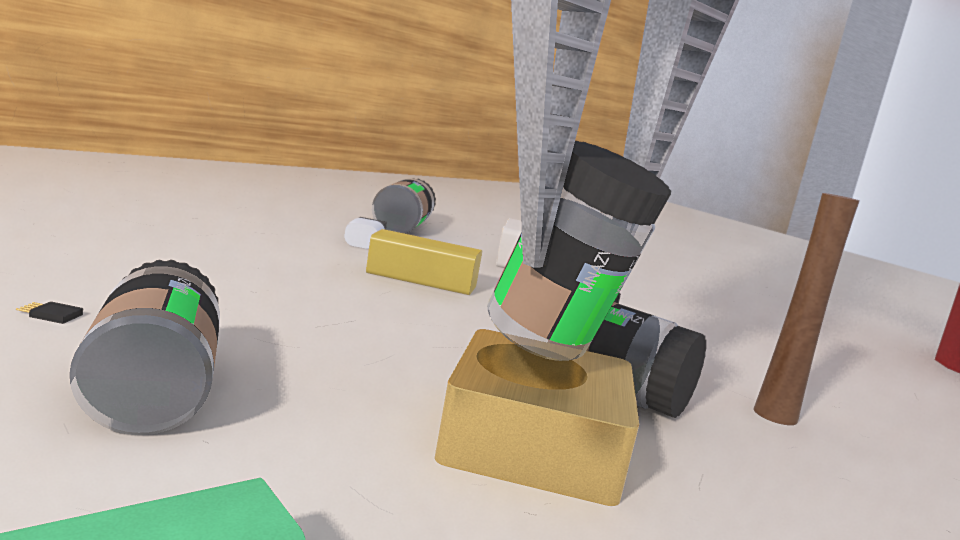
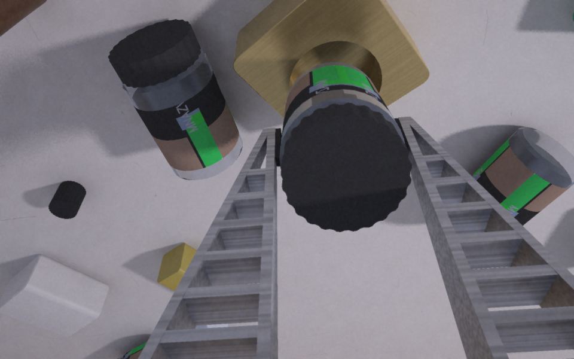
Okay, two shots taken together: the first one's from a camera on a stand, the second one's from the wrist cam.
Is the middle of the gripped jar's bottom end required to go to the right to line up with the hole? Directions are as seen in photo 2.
yes
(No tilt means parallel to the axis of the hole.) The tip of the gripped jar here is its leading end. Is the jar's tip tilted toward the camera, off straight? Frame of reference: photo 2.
No.
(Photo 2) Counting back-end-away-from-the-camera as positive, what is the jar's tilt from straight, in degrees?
-17.0 degrees
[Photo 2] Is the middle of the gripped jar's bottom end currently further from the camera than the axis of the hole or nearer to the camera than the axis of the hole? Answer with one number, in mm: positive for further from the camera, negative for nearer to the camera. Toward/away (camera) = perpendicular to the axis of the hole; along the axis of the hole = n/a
+3.8
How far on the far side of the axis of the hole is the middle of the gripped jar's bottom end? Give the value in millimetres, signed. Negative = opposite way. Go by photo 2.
+3.8
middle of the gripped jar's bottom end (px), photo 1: (535, 329)
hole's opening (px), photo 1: (531, 365)
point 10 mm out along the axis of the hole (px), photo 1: (536, 341)
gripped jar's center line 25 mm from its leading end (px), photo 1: (562, 277)
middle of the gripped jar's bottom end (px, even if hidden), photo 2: (331, 108)
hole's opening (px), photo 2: (335, 84)
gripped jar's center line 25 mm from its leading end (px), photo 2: (335, 126)
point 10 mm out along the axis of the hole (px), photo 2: (337, 96)
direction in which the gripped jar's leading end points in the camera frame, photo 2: [0.03, -0.45, 0.89]
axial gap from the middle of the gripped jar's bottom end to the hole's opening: 13.0 mm
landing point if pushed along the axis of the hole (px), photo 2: (329, 92)
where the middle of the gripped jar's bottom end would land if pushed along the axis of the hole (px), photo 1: (528, 359)
